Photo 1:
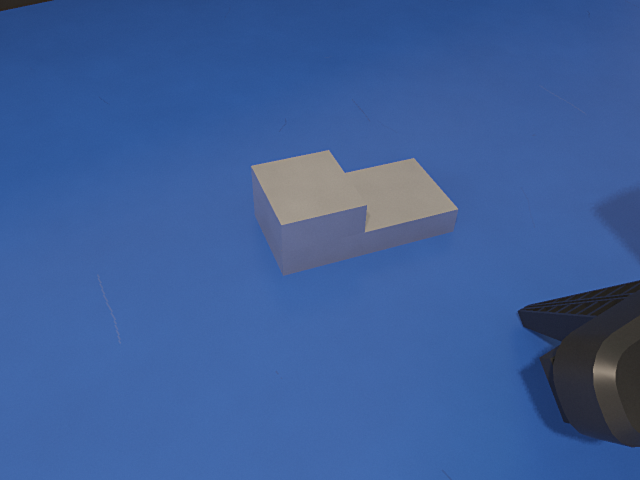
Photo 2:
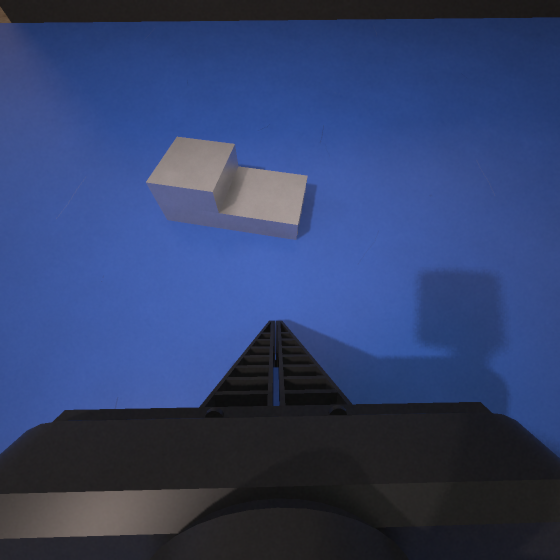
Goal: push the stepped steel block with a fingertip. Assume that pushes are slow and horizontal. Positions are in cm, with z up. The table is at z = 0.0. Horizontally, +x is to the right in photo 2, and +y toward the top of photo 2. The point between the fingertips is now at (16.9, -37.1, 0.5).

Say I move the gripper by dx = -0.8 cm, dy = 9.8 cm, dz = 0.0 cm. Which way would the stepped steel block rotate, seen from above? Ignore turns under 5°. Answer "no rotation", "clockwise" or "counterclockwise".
counterclockwise

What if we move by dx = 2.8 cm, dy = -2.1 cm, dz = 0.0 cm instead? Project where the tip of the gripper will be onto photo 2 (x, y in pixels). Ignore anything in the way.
(325, 363)

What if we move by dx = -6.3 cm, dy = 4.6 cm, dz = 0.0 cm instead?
(186, 262)

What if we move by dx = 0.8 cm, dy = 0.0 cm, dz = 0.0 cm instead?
(288, 326)

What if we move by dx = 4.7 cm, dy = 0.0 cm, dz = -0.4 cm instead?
(350, 329)
